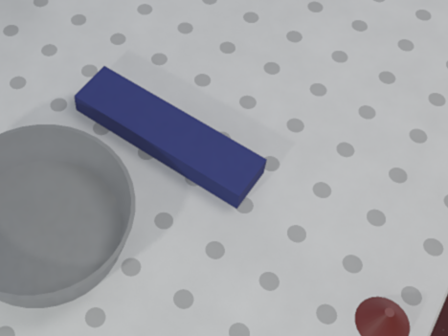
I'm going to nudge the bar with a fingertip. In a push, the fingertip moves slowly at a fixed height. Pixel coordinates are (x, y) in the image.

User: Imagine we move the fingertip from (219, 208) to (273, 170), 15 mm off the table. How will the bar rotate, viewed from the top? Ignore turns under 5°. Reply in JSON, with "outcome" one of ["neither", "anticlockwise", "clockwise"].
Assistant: {"outcome": "anticlockwise"}
